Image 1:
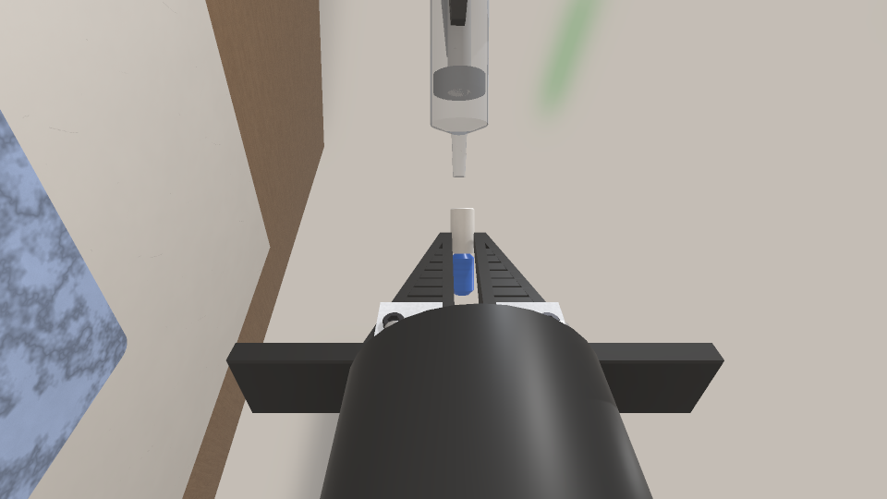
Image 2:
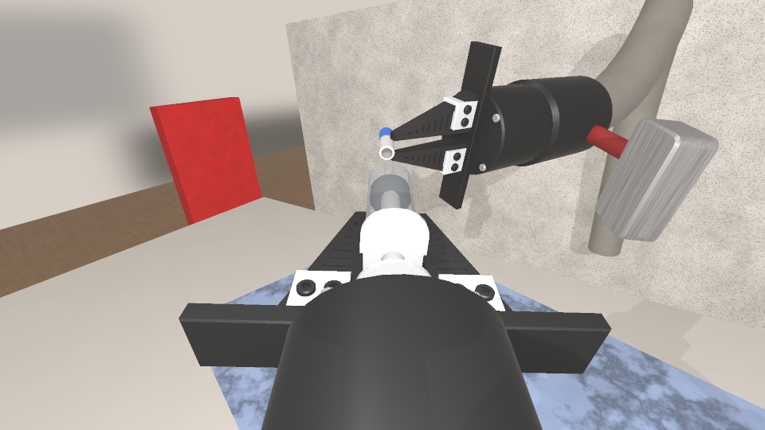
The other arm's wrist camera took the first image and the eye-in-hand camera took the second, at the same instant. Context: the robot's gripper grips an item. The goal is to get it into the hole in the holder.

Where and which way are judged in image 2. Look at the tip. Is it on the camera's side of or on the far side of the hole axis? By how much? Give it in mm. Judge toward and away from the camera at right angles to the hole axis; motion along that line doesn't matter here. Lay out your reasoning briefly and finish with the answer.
Image 2: tip at [388, 164], hole at [386, 153]
Image 1: tip at [459, 176], hole at [462, 208]
Let g be the gap along the axis, d the offset away from image 2's camera, and s the offset to the right in image 2
s ≈ 0.9 mm
In image 2 it looks 6.0 mm out along the axis: 0.4 g + 0.92 d - 0.01 s = 6.0
In image 1 it looks 11.6 mm out along the axis: 1.0 g + 0.01 d + 0.04 s = 11.6
Solving: g = 11.5 mm, d = 1.5 mm
Final answer: 1.5 mm to the far side
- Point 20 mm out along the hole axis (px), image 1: [462, 154]
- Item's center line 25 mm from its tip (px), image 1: [459, 107]
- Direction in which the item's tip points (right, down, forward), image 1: [0.00, 1.00, 0.07]
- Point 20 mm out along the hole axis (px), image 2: [387, 168]
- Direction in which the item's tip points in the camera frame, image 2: [0.00, -0.56, 0.83]
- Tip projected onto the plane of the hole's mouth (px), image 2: [388, 155]
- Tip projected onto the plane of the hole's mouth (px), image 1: [458, 208]
